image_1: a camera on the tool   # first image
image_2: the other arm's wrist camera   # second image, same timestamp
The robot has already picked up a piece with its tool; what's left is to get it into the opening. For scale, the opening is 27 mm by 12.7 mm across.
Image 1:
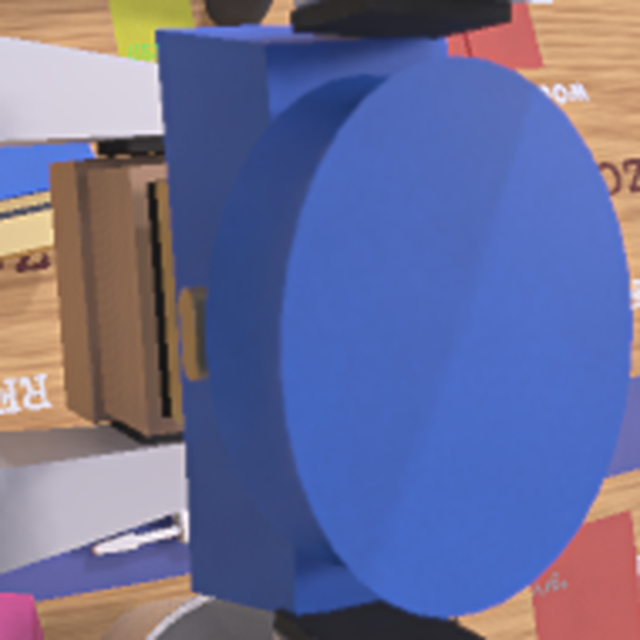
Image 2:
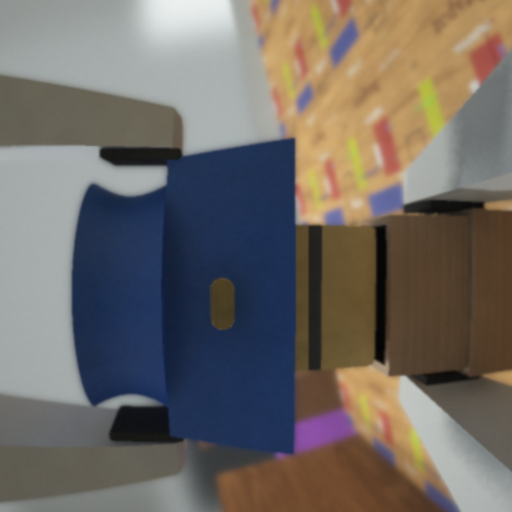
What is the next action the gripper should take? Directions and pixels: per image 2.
It's lined up and straight, so slide it straight in.
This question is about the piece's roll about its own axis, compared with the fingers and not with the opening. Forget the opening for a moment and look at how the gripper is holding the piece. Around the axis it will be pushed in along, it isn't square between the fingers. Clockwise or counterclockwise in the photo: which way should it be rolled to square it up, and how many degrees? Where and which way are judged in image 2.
clockwise, 5 degrees
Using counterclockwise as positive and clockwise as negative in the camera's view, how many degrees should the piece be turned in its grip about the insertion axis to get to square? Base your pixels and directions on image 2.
-5°
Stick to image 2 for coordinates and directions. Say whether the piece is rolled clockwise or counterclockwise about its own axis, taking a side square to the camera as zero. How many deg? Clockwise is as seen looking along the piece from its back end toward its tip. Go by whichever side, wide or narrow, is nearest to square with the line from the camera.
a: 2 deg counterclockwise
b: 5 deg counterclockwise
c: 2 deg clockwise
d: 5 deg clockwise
d
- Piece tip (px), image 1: [213, 296]
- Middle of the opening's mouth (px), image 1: [206, 295]
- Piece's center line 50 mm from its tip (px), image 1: [453, 339]
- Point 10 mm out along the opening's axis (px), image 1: [240, 301]
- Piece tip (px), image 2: [364, 294]
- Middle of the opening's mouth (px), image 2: [374, 293]
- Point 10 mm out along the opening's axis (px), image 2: [326, 294]
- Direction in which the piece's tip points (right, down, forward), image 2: [0.98, 0.01, 0.18]
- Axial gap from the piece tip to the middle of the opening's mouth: 0.0021 m
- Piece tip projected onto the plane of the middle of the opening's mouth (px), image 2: [374, 293]
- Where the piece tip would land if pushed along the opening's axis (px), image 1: [206, 294]
